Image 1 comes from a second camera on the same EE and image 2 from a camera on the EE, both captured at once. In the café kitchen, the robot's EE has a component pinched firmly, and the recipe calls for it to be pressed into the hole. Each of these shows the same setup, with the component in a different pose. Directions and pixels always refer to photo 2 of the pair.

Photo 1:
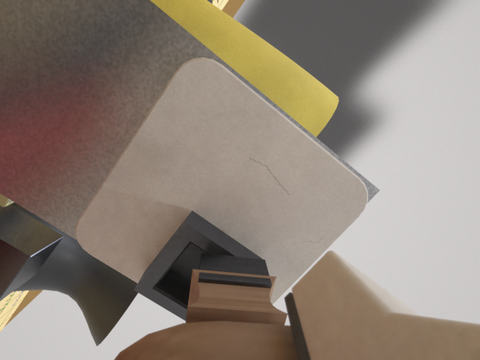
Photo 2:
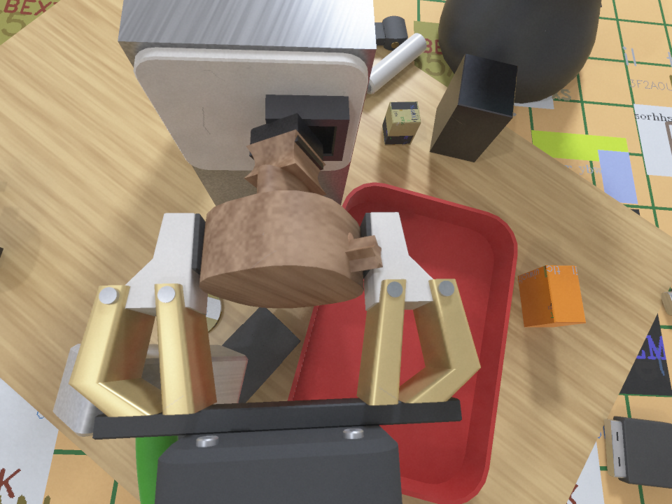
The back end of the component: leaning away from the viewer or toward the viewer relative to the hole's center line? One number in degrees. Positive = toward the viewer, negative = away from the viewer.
5
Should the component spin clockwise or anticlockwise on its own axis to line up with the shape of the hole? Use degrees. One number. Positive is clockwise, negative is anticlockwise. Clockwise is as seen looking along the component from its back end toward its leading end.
28
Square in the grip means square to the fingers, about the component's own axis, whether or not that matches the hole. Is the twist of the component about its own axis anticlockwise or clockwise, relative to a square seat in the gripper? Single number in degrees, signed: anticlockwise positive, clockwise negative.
28
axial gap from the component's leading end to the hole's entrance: 1.4 mm

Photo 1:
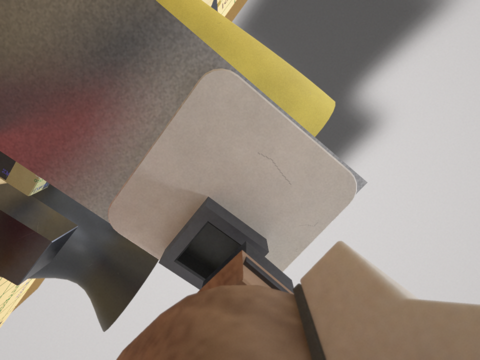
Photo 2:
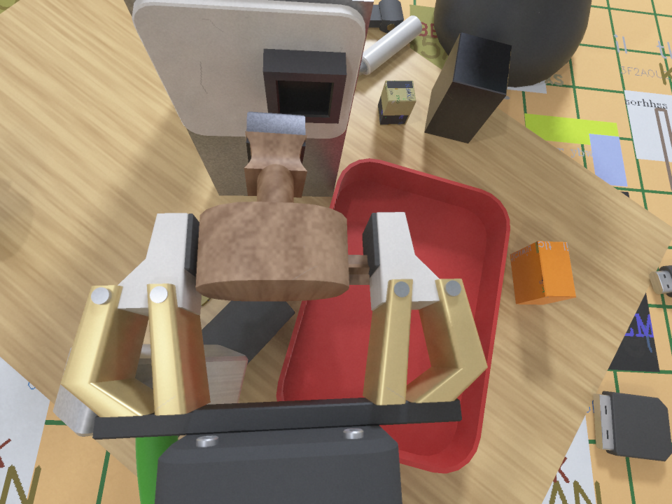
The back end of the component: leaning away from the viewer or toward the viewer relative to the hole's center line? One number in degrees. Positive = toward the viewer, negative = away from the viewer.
-2
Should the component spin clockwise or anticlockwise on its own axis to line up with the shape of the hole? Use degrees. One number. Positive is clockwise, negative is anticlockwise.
-4
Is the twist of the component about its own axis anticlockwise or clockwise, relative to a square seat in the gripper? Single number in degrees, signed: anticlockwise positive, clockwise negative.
-5
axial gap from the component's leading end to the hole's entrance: 17.2 mm

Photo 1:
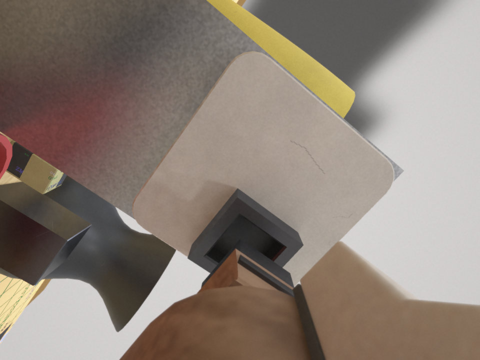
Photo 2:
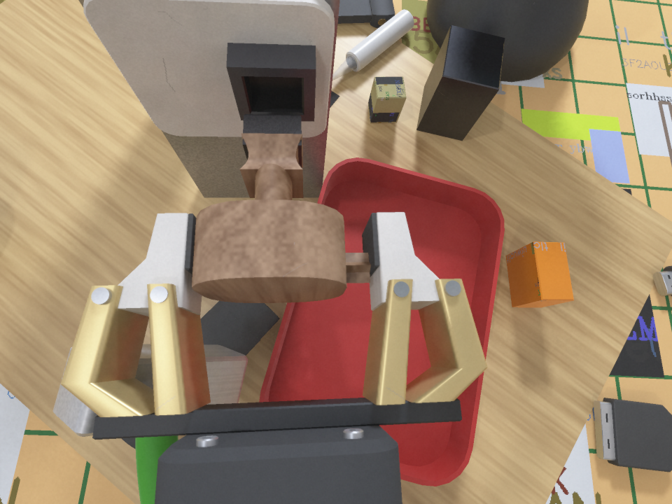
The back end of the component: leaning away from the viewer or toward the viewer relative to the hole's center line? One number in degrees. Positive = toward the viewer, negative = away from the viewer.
0
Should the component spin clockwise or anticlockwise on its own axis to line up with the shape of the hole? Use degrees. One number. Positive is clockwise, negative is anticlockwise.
0
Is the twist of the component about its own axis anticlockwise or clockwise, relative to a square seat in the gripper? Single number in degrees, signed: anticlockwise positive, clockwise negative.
0
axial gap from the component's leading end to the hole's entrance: 13.5 mm

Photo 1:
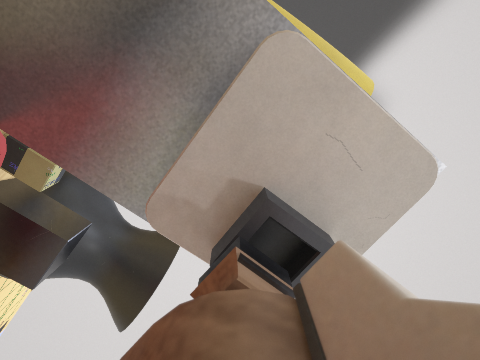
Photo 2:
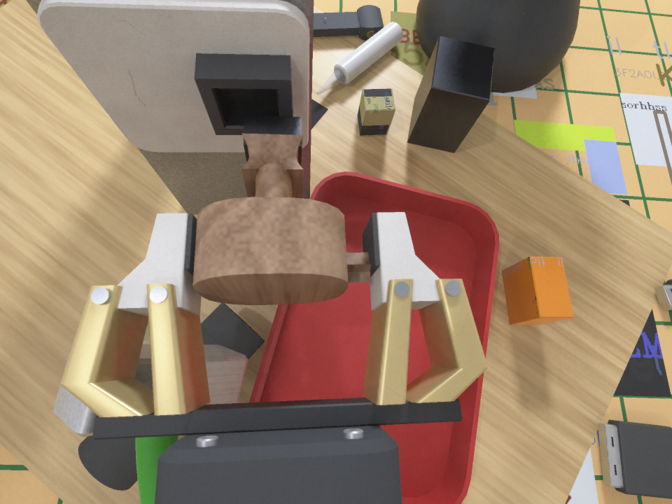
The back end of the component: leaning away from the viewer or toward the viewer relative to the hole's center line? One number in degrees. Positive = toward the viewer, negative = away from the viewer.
0
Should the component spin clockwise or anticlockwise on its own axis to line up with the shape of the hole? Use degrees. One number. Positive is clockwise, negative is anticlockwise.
-3
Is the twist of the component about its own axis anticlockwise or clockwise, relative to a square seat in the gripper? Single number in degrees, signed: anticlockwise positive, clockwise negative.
-3
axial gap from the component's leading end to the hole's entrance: 4.2 mm

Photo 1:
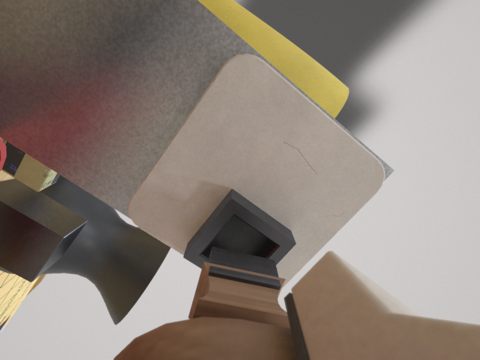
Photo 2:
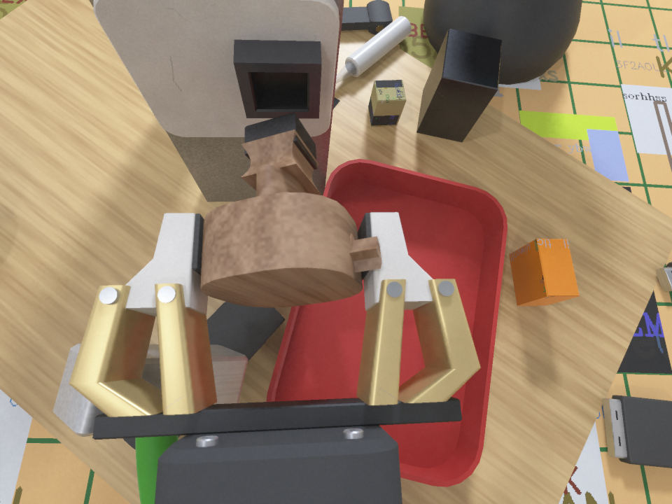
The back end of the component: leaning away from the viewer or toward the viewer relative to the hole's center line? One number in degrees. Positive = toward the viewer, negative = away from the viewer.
2
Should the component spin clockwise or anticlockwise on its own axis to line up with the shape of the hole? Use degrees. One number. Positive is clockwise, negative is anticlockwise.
22
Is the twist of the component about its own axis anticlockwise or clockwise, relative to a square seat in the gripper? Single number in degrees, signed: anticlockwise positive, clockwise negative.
22
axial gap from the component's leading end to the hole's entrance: 16.0 mm

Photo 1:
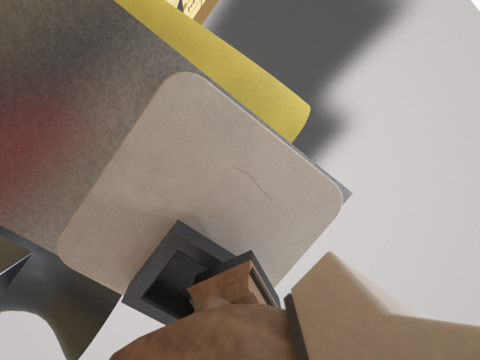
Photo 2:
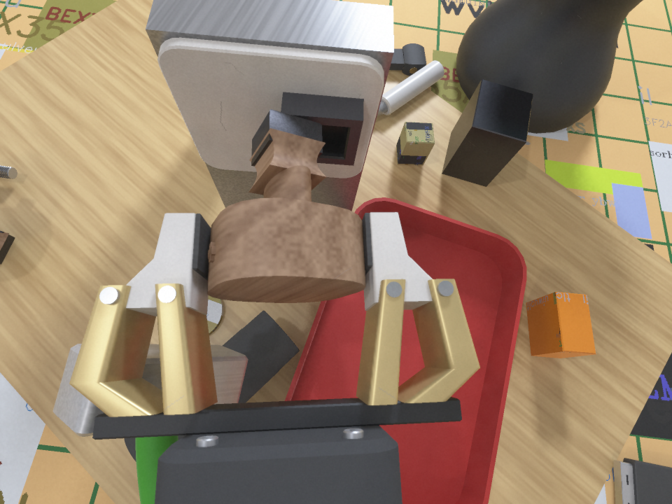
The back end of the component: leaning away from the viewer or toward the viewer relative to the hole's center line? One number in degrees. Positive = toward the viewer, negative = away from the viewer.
-4
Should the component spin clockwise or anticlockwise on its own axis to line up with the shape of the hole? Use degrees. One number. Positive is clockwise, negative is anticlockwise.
-25
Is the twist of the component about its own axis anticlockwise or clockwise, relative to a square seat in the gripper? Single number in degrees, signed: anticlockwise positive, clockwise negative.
-25
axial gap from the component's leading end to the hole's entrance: 3.5 mm
